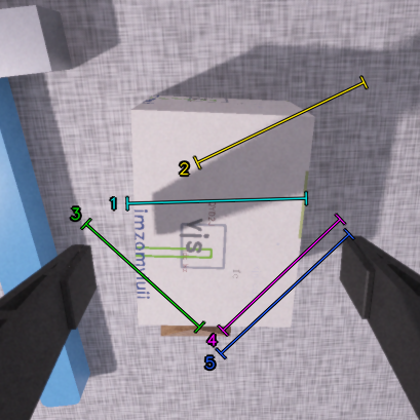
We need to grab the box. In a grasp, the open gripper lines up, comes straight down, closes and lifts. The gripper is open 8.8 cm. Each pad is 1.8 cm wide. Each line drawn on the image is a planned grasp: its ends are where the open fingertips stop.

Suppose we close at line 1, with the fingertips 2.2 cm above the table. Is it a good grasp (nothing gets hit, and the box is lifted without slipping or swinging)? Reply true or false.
true
